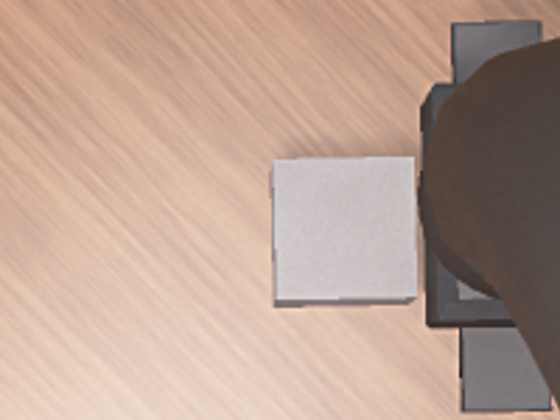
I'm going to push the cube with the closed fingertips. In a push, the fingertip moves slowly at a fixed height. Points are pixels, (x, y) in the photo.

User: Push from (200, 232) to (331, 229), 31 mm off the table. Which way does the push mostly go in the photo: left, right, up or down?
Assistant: right

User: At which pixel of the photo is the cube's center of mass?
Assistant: (342, 233)

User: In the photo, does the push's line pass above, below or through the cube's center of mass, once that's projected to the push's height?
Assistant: Through it

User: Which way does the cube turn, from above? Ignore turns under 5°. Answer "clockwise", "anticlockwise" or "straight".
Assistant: straight
